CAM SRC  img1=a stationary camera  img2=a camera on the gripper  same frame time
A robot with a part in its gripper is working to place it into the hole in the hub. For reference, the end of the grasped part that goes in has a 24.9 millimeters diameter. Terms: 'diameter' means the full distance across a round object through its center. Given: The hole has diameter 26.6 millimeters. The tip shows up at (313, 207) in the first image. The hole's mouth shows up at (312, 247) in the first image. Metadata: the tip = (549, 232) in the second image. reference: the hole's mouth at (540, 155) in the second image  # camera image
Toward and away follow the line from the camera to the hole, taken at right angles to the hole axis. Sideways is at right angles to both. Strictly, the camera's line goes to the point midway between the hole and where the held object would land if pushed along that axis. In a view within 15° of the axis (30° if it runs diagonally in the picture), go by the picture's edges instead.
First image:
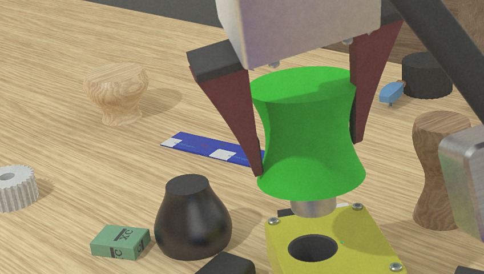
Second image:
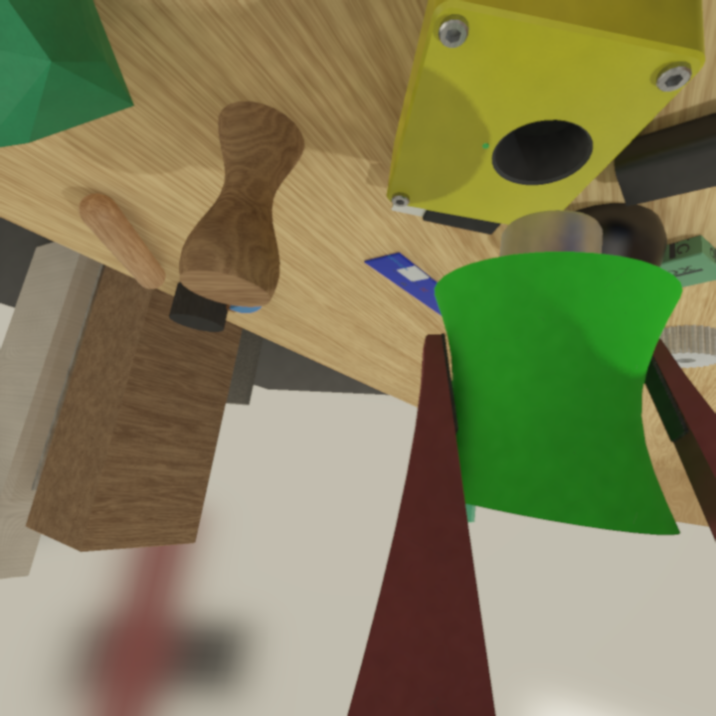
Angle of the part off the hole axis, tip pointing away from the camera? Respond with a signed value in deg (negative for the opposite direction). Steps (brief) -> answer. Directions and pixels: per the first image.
Tip at (313, 207)
50 mm back along its center line: (306, 121)
If it were straight, that would be at (308, 123)
The difference has a component of 2.3 px away from the camera
At about 0.8 px/mm, that's 2.3 / 0.8 = 2.9 mm
Its tail end leans asin(2.9 / 50) = 3° that way, so its tip points towards the camera
Answer: -3
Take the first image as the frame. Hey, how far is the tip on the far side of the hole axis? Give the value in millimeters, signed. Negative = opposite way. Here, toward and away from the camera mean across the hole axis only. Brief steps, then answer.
The first image: tip at (313, 207), hole at (312, 247)
The second image: tip at (549, 232), hole at (540, 155)
Let g be the gap along the axis, d the offset away from the first image's camera, and s the offset to the right in the first image
s ≈ 1.9 mm
In the first image it looks 21.3 mm out along the axis: 0.83 g + 0.55 d = 21.3
In the second image it looks 3.5 mm across the axis (right is positive): -0.61 d - 0.79 s = 3.5
Solving: g = 31.1 mm, d = -8.2 mm
Answer: -8.2
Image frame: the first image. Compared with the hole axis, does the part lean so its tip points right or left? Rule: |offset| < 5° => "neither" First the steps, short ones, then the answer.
Tip at (313, 207)
50 mm back along its center line: (306, 121)
If it were straight, that would be at (308, 123)
The difference has a component of 2.5 px left
At about 1.95 px/mm, that's 2.5 / 1.95 = 1.3 mm
Its tail end leans asin(1.3 / 50) = 1° that way, so its tip points right
Answer: neither
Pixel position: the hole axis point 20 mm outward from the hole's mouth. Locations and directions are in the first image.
(310, 217)
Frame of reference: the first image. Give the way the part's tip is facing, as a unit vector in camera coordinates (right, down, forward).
[0.11, 0.92, 0.37]
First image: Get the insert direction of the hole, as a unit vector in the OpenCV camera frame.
[0.09, 0.90, 0.42]
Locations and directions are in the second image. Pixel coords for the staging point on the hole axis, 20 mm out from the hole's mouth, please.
(537, 213)
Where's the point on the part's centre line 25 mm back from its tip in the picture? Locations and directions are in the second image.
(544, 321)
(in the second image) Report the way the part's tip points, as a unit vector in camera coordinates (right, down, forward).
[0.14, -0.97, 0.18]
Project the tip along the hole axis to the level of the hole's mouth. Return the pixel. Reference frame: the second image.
(554, 136)
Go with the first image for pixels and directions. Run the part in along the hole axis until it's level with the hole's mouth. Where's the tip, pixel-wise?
(316, 255)
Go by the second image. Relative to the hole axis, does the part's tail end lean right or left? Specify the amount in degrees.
1° left
